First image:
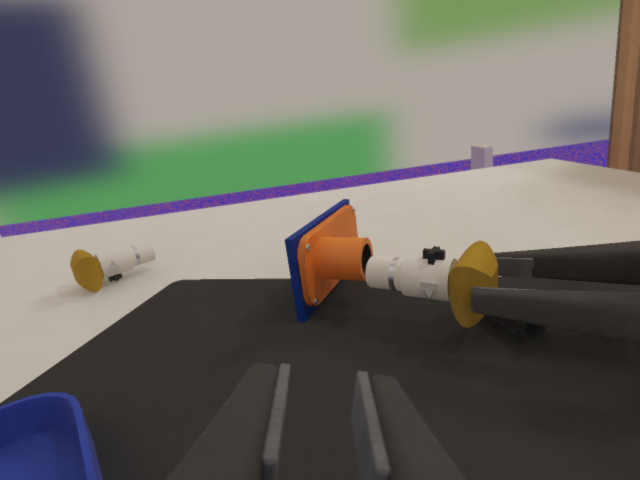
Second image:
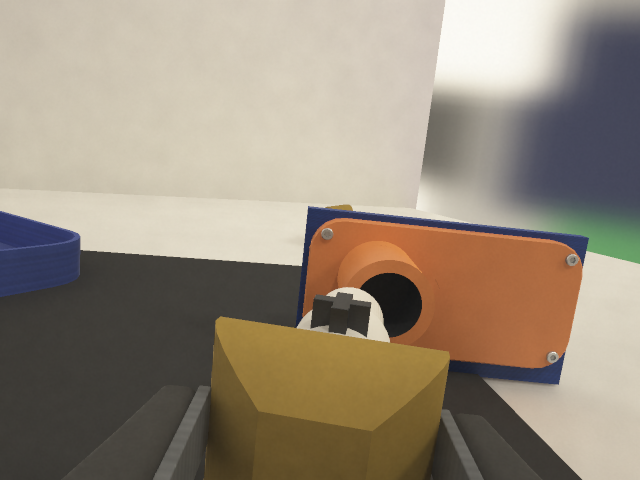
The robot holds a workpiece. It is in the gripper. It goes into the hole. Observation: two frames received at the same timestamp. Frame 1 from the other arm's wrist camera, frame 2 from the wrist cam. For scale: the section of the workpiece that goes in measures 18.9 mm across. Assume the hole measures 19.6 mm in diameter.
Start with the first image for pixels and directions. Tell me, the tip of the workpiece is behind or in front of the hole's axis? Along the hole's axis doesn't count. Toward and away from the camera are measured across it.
in front

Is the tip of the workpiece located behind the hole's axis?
no

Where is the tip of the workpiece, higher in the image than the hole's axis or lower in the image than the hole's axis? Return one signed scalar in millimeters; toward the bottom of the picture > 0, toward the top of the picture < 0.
7.3

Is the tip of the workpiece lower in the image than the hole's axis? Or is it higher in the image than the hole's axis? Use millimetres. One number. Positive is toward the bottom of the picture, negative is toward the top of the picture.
7.3

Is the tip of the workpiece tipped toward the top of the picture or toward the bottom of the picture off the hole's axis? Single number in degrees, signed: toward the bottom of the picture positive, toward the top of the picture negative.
-3.1

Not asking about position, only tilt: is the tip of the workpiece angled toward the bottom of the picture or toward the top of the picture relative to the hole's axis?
up

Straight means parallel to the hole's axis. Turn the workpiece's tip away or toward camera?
toward

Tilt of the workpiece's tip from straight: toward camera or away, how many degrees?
Away, 7.8°

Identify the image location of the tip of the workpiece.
(372, 271)

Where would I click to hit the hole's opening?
(366, 259)

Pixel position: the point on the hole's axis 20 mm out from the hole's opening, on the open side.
(398, 260)

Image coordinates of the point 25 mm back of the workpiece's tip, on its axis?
(412, 275)

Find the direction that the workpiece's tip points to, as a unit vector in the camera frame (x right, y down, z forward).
[-0.84, -0.05, 0.54]

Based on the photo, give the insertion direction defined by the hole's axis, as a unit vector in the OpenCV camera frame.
[-0.91, -0.01, 0.41]

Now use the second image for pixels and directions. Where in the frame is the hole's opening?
(388, 305)

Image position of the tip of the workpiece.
(349, 319)

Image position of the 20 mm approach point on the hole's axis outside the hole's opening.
(399, 330)

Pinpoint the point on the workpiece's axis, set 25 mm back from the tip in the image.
(339, 353)

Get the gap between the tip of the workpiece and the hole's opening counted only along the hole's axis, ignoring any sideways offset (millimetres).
6.6

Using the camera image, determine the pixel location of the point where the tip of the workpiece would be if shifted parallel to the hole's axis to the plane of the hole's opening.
(347, 311)

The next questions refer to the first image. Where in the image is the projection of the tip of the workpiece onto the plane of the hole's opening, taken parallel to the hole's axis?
(361, 271)

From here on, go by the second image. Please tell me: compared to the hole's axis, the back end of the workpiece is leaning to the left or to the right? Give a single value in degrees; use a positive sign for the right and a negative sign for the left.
-7.6

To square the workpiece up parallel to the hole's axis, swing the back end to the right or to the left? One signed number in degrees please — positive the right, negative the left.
7.6
